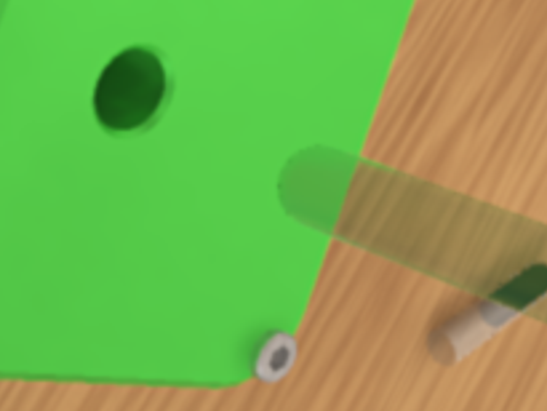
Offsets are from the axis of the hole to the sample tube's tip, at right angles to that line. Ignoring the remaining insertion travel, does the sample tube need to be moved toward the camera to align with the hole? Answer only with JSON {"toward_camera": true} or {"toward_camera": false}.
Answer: {"toward_camera": false}

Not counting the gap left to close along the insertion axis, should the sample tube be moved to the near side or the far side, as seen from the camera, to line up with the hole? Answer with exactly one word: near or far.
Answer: far

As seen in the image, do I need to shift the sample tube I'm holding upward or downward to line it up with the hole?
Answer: upward

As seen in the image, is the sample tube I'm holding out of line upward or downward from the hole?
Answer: downward
